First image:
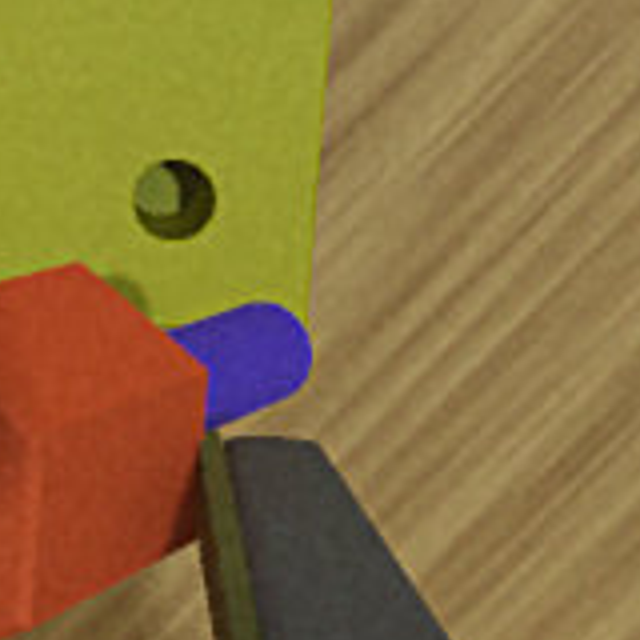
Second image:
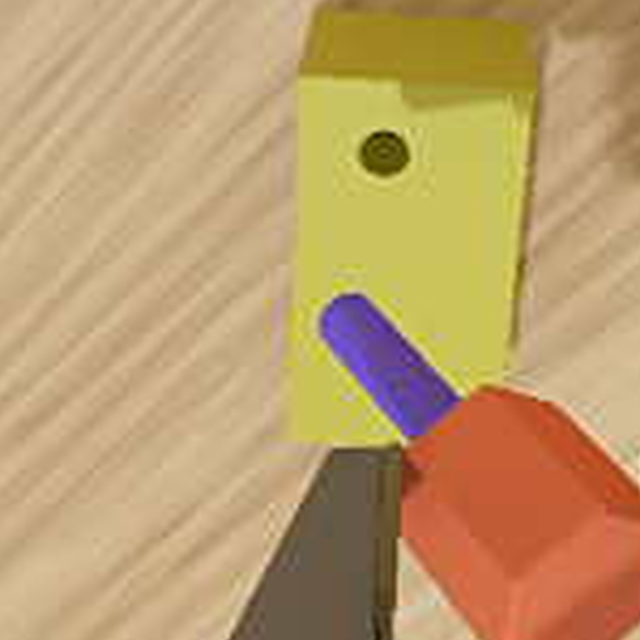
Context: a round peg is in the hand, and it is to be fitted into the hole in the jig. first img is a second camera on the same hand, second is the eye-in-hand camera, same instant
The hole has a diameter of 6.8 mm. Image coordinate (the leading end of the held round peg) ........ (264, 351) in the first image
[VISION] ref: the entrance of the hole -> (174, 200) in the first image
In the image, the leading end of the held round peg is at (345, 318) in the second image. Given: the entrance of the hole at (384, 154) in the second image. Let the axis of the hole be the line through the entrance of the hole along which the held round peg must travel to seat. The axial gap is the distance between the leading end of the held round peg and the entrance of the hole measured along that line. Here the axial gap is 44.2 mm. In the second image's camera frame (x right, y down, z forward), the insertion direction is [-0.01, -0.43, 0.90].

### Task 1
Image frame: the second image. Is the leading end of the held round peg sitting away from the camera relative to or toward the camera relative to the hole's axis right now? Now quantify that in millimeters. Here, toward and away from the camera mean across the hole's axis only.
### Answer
2.3 mm toward
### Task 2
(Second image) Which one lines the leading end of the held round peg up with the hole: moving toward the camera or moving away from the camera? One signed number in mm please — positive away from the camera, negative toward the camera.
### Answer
2.3
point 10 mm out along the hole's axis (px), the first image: (184, 221)
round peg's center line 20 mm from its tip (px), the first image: (123, 406)
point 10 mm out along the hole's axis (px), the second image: (381, 189)
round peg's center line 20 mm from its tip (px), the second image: (439, 425)
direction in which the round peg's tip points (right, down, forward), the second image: [-0.51, -0.41, 0.76]
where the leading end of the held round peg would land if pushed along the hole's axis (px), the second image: (366, 137)
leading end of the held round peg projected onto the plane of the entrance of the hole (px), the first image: (202, 231)
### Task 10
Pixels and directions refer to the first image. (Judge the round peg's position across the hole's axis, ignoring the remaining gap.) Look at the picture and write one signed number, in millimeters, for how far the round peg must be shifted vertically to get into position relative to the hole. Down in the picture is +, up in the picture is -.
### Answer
-2.5 mm
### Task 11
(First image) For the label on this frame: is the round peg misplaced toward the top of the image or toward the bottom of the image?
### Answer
Bottom
